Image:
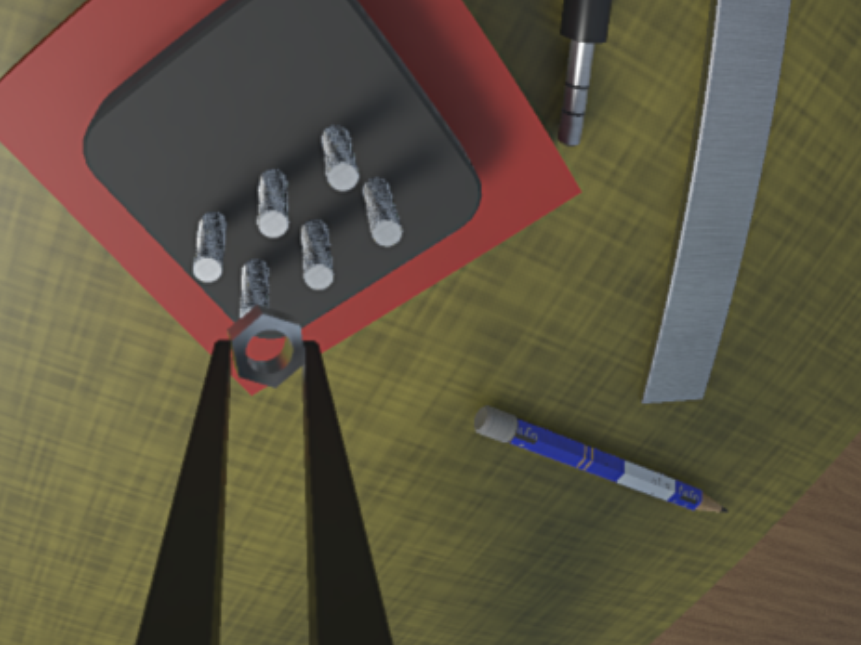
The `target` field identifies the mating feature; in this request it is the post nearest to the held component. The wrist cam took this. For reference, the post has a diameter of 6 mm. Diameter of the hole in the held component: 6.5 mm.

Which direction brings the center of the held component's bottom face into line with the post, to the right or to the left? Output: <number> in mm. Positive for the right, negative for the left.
2

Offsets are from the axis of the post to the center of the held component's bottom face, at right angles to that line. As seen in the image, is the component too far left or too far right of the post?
Too far left

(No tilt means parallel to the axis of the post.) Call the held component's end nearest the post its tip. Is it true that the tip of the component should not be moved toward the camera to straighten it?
No

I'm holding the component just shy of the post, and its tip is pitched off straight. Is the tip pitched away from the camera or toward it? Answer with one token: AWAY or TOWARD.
AWAY

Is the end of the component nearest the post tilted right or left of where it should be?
left

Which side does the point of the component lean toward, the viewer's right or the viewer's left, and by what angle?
The viewer's left, 11°

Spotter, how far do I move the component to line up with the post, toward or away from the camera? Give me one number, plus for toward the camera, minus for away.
-5 mm

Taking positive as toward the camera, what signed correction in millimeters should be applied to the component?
-5 mm
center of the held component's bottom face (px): (262, 339)
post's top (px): (273, 224)
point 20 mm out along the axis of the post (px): (273, 278)
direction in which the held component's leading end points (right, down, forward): [-0.17, -0.31, 0.93]
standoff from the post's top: 45 mm
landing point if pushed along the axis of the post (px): (264, 203)
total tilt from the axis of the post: 19 deg
